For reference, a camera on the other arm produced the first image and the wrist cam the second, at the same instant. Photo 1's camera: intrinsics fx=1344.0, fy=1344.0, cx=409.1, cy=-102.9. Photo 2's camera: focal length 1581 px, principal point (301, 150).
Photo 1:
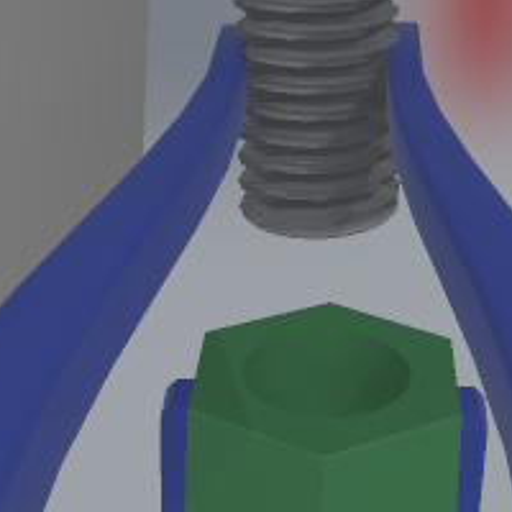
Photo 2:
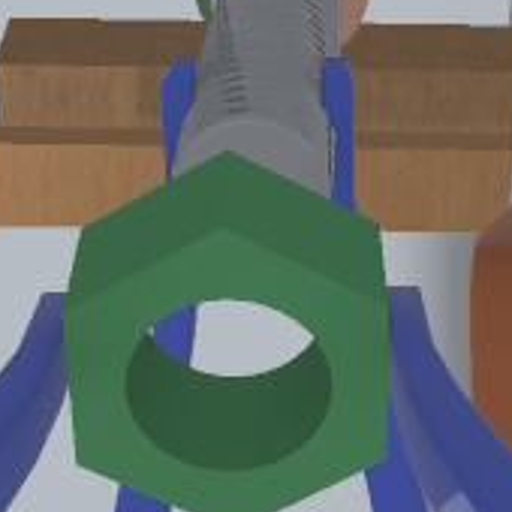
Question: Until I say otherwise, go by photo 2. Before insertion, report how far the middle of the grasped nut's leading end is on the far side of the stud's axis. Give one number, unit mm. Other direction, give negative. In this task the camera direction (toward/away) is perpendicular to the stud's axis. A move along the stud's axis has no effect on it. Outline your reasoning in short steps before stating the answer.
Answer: Photo 2: leading end at (233, 298), stud at (250, 191)
Photo 1: leading end at (327, 371), stud at (320, 208)
Let g be the gap along the axis, d the offset away from photo 2's camera, and s the offset to the right in photo 2
s ≈ -0.2 mm
In photo 2 it looks 11.9 mm out along the axis: 0.48 g + 0.88 d = 11.9
In photo 1 it looks 19.6 mm out along the axis: 0.92 g + 0.38 d + 0.05 s = 19.6
Solving: g = 20.3 mm, d = 2.4 mm
Final answer: 2.4
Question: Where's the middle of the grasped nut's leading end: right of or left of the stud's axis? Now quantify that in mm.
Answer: Left, 0.2 mm
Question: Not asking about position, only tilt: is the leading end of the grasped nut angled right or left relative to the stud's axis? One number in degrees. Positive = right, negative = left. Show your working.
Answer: Leading end at (233, 298)
10 mm back along its center line: (230, 349)
If it were straight, that would be at (225, 349)
The difference has a component of 5.3 px right
At about 9.57 px/mm, that's 5.3 / 9.57 = 0.6 mm
Its back end leans asin(0.6 / 10) = 3° that way, so its leading end points left
Final answer: -3
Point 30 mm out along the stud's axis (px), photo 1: (324, 433)
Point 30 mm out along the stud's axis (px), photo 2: (229, 330)
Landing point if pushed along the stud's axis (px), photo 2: (246, 208)
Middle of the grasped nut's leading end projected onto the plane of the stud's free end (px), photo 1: (324, 215)
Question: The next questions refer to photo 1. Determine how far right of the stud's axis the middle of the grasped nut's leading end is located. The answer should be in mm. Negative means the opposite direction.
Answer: 0.5
